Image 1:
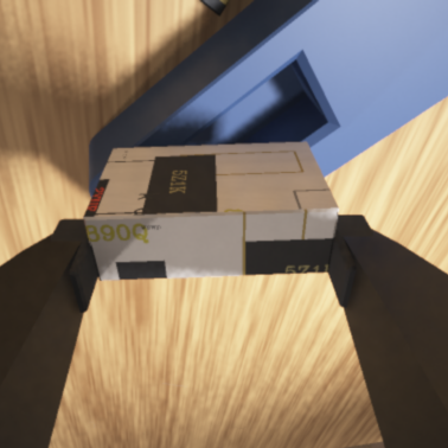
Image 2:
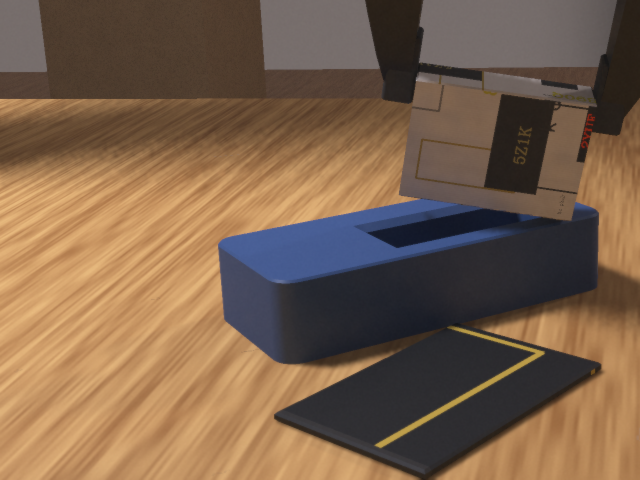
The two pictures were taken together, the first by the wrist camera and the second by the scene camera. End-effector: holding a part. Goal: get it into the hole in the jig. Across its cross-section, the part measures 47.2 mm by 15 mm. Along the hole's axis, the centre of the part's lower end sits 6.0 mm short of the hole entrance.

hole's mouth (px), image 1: [230, 158]
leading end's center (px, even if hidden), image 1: [211, 173]
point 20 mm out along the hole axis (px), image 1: [248, 202]
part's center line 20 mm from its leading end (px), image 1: [212, 212]
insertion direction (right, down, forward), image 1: [-0.20, -0.72, 0.67]
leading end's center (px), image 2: [484, 197]
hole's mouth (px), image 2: [461, 218]
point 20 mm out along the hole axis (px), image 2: [460, 149]
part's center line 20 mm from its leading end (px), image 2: [496, 131]
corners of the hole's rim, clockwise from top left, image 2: [362, 226], [517, 195], [559, 210], [399, 244]
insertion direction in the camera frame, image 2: [0.05, 0.95, 0.30]
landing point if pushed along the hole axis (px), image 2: [484, 218]
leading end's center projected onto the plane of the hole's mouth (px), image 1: [207, 161]
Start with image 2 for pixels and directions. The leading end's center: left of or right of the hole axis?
right
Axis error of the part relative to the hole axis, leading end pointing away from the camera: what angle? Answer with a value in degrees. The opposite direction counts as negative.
+8.3
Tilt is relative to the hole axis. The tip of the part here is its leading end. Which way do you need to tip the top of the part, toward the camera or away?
away
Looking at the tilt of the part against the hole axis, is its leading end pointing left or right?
left
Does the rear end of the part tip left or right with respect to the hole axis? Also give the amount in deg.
10.3 deg right
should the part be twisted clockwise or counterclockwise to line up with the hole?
counterclockwise
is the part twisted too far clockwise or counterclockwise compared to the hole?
clockwise
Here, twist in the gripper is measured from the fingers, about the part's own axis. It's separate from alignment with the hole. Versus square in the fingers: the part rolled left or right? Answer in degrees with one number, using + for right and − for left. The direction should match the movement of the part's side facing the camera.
+1.3
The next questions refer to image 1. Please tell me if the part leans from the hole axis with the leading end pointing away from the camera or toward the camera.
away
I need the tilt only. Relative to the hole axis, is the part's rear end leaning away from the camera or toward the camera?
toward
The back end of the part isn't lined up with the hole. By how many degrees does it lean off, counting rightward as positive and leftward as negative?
-7.2°
